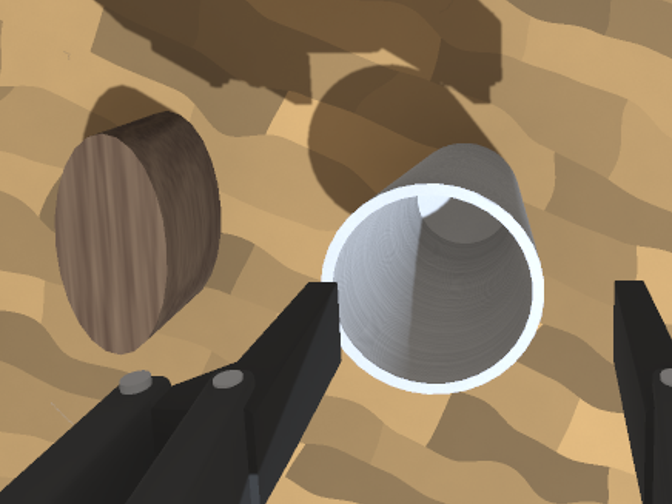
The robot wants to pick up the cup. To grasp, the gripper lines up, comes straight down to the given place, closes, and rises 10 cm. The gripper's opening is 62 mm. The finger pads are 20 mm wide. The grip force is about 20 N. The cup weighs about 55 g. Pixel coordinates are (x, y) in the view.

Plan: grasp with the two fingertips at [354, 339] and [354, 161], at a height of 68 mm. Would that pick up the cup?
No.
